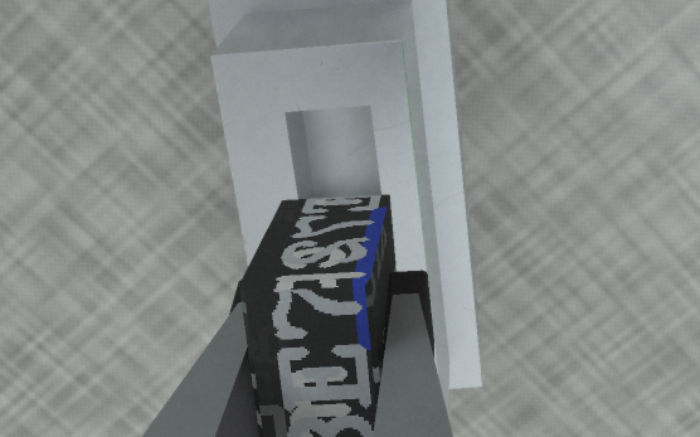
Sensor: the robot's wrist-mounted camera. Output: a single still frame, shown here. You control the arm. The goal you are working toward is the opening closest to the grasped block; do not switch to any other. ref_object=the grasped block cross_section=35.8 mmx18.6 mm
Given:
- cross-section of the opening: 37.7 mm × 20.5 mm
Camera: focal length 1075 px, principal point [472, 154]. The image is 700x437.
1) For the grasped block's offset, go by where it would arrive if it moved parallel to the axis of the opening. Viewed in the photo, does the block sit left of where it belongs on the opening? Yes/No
No
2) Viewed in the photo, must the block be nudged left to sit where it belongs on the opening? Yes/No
Yes
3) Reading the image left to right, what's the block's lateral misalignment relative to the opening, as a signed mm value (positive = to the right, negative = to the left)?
+7.3 mm
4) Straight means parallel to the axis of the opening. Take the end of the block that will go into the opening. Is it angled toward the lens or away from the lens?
Away from the lens
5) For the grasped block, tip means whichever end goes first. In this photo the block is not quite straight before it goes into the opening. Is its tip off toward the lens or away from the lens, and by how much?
Away from the lens, 3°
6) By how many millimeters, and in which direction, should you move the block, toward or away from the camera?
11.4 mm away from the camera
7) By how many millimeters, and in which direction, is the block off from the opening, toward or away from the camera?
11.4 mm toward the camera
